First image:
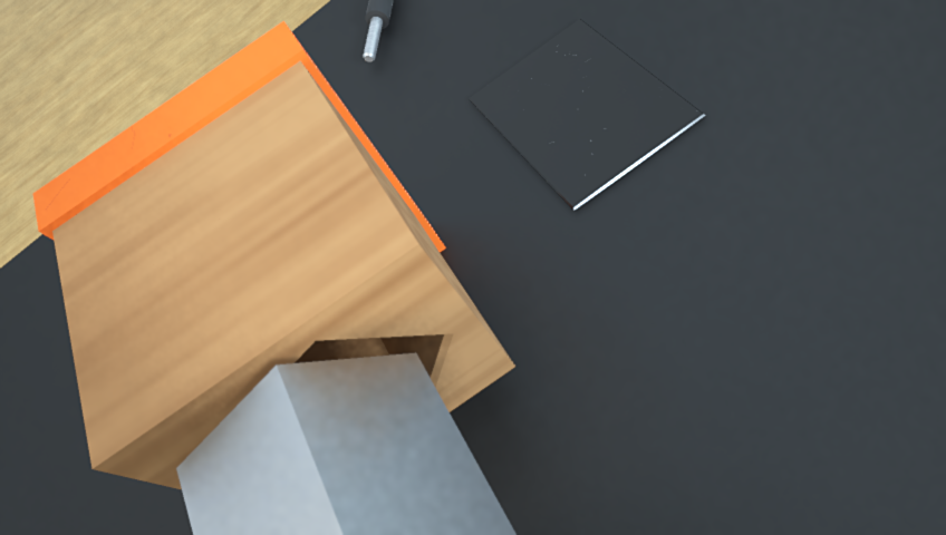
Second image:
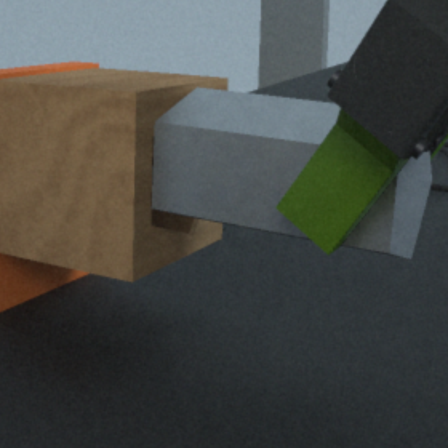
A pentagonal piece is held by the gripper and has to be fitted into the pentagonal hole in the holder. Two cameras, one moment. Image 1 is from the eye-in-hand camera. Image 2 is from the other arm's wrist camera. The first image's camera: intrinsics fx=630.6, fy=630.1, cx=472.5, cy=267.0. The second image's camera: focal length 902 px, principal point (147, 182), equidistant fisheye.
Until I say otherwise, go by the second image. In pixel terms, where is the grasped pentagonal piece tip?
(183, 156)

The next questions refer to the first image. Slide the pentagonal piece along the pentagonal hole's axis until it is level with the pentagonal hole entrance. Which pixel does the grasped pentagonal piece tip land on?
(307, 413)

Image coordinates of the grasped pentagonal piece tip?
(312, 423)

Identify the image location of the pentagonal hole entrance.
(346, 407)

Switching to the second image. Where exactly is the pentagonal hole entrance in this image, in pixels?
(183, 173)

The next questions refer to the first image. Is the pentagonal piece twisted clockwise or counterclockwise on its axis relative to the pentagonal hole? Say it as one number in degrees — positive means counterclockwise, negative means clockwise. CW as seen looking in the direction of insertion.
0

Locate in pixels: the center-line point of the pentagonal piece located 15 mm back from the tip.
(347, 510)

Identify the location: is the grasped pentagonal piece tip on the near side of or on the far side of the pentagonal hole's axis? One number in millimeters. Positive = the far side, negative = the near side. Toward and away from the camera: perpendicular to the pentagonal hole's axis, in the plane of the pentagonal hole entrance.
-3.8

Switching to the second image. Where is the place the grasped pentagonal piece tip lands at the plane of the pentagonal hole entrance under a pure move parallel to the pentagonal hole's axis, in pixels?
(176, 155)

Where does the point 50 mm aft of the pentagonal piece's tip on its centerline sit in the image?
(355, 183)

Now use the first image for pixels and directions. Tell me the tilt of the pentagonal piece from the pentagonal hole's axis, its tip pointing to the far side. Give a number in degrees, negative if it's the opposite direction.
-1

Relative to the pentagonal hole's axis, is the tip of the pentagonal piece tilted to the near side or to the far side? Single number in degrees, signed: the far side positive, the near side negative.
-1

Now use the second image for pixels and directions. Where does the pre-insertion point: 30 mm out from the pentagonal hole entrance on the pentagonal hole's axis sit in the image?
(281, 187)

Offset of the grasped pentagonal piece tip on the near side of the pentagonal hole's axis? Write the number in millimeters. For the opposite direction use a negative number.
5.3

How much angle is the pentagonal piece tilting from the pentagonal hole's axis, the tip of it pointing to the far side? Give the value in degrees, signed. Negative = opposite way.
0

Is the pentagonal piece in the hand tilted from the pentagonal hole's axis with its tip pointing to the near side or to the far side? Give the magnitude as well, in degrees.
0°
